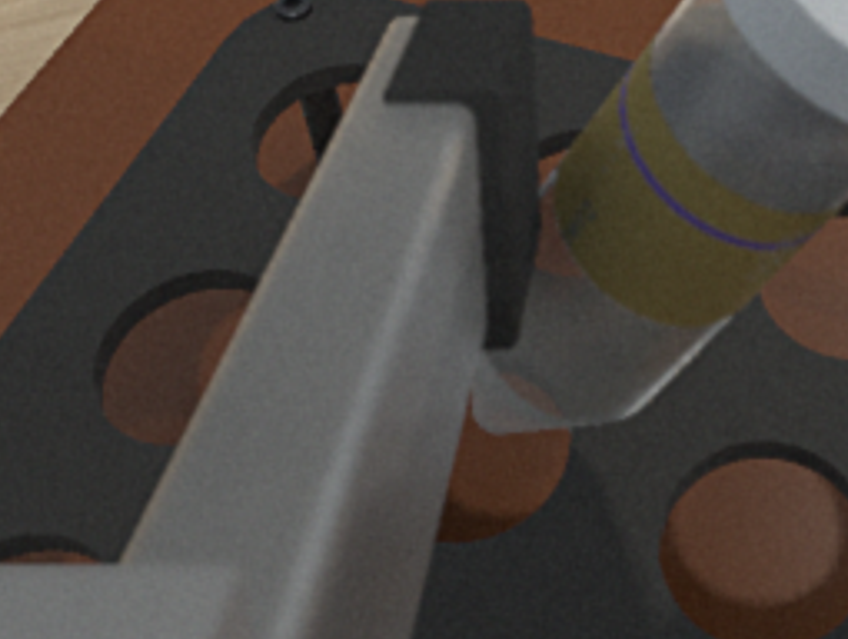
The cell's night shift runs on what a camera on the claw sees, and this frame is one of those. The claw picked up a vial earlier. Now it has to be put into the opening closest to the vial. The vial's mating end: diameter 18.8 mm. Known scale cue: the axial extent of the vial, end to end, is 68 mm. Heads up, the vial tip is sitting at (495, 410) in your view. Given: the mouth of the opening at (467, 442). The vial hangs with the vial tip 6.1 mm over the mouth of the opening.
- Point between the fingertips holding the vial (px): (718, 121)
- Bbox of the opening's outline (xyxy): [363, 351, 569, 543]
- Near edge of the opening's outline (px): (486, 538)
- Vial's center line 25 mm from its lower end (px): (614, 274)
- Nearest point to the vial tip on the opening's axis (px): (459, 410)
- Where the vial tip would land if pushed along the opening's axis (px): (501, 442)
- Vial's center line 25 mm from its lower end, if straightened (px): (465, 257)

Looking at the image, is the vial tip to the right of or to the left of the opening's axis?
Right

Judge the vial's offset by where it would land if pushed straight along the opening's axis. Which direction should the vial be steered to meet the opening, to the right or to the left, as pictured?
It should be steered to the left.

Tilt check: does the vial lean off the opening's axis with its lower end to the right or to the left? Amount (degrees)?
28° left

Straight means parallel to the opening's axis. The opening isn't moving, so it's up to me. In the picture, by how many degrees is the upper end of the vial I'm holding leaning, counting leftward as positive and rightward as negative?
-28°
